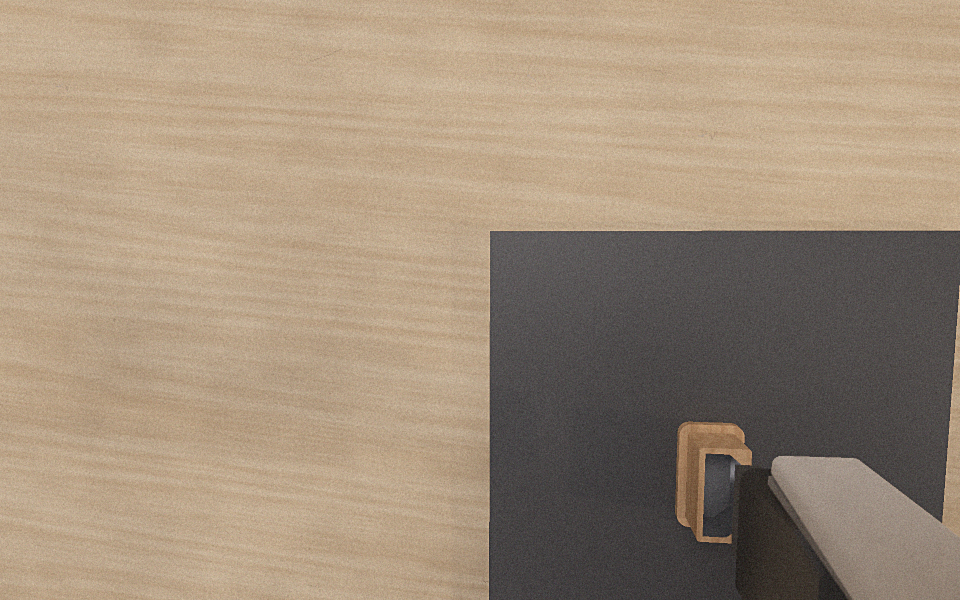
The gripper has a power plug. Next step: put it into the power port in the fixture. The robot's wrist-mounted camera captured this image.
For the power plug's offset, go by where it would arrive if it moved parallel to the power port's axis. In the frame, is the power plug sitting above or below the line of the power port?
Above
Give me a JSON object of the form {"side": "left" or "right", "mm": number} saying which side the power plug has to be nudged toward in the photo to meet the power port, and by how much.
{"side": "left", "mm": 3.0}
